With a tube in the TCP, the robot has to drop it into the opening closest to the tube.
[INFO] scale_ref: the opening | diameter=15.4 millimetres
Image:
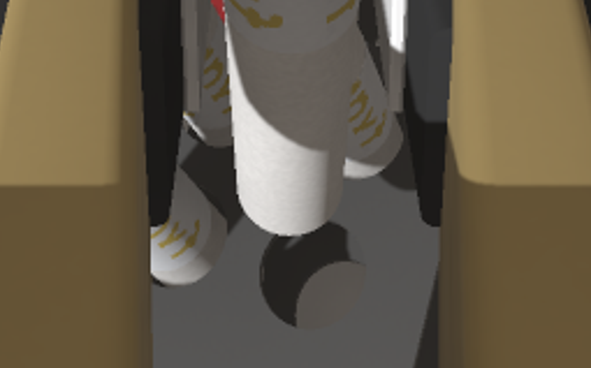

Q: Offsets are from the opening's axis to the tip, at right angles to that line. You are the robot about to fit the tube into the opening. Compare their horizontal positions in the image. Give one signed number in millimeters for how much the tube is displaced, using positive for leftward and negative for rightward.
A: -3 mm

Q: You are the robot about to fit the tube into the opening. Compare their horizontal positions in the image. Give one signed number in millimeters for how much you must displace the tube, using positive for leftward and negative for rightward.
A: +3 mm

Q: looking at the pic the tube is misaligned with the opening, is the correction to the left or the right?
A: to the left

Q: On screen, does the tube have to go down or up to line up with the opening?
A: Down

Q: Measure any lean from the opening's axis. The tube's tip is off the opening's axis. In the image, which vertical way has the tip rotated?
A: Down

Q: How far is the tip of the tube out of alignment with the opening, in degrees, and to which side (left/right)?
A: 13 degrees, left

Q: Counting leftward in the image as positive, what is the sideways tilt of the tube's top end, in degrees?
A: -13°
